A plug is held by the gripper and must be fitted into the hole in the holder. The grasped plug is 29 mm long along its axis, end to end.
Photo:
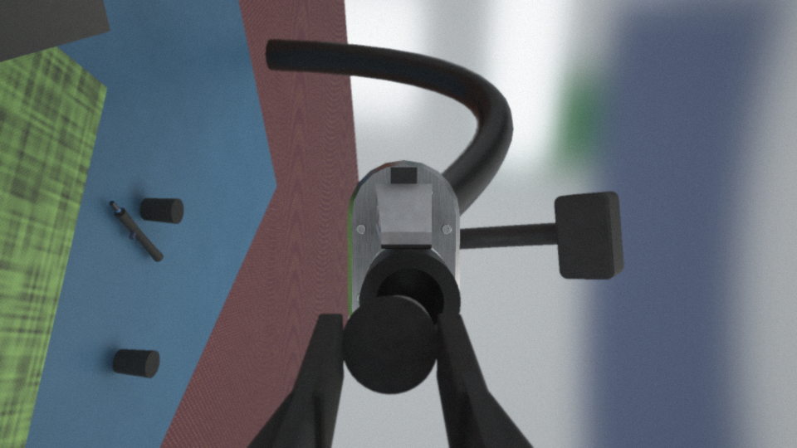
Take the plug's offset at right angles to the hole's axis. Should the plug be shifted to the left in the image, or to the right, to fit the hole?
It should be shifted to the right.
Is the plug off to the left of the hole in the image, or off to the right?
It's off to the left.
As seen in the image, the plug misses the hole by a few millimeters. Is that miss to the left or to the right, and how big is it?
To the left, 4.0 mm
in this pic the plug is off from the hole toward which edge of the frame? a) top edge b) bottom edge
b
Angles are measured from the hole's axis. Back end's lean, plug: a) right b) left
b
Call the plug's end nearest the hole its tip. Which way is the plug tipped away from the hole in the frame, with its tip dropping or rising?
dropping
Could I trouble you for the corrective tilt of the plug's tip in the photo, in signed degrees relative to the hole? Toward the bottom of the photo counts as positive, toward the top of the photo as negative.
-8°
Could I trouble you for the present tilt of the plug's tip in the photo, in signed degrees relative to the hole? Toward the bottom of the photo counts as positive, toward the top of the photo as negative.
+8°
